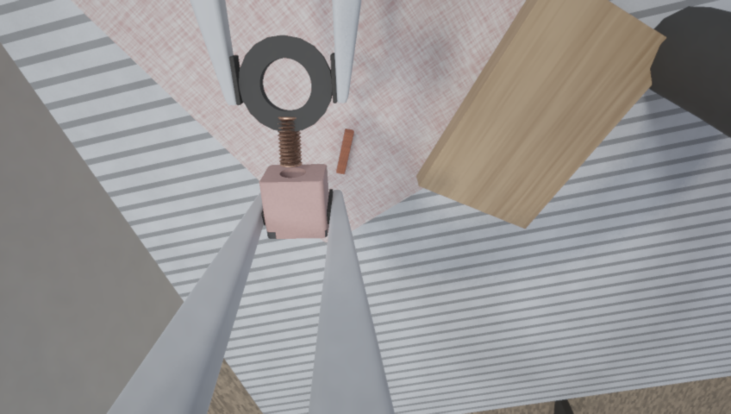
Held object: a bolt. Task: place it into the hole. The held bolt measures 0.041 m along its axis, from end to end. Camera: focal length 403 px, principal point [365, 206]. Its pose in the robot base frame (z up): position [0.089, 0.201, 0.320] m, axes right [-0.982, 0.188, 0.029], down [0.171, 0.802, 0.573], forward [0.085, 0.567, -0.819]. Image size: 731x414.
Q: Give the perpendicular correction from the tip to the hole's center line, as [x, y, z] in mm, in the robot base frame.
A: [-0.4, 0.1, 0.0]
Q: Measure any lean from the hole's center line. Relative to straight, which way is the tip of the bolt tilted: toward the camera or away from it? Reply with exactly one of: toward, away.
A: toward
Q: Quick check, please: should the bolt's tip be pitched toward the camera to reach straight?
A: No
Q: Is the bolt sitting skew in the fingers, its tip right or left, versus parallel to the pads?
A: left
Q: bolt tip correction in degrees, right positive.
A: 3
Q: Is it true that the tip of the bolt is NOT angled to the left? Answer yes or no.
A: no
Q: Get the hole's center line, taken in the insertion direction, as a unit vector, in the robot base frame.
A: [0.17, 0.98, 0.13]
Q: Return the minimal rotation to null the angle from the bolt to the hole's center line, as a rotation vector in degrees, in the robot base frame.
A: [-7, 1, 2]
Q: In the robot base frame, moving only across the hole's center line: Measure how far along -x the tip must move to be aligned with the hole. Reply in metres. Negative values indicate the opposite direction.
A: 0.000
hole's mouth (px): [292, 172]
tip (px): [290, 164]
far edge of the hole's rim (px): [292, 168]
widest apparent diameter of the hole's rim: 26 px
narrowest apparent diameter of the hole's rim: 10 px
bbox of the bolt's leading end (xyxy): [279, 162, 302, 167]
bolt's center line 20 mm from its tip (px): [287, 105]
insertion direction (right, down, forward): [0.02, 0.89, 0.46]
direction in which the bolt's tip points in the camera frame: [-0.02, 0.94, 0.35]
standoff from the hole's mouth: 0.003 m
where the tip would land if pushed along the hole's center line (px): [291, 172]
